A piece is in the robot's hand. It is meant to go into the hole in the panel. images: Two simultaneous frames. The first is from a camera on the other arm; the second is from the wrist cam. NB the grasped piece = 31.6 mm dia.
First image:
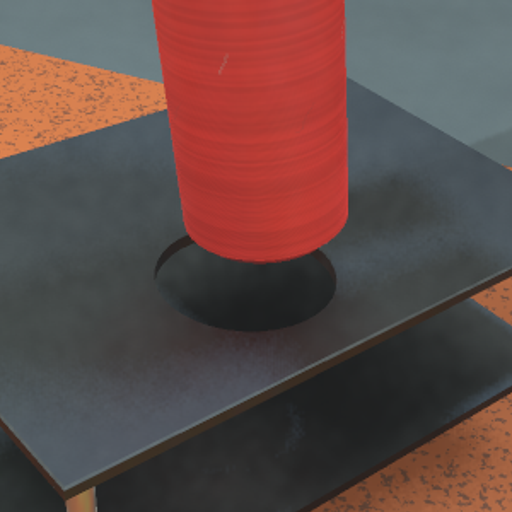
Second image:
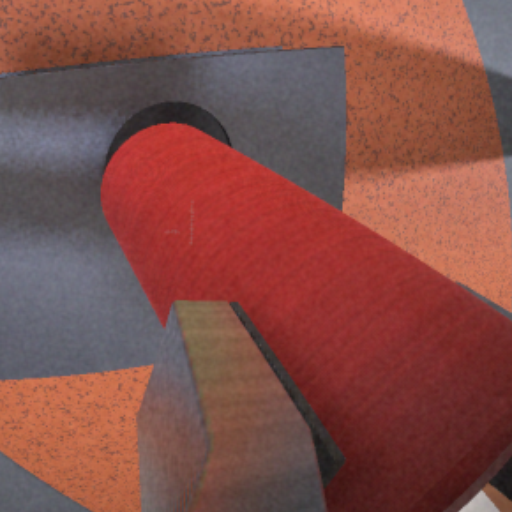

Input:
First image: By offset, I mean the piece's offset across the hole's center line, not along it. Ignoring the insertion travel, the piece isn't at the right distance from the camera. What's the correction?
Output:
Bring it closer to the camera.

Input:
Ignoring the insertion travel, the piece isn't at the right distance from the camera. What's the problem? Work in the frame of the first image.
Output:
It's too far from the camera.

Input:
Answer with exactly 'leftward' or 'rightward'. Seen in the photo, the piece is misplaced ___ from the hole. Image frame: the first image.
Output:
rightward

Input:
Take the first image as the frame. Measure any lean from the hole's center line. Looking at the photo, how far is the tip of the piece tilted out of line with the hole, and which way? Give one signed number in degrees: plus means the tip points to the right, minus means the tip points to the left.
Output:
7°

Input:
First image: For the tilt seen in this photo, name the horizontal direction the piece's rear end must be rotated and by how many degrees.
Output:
Right, 7°
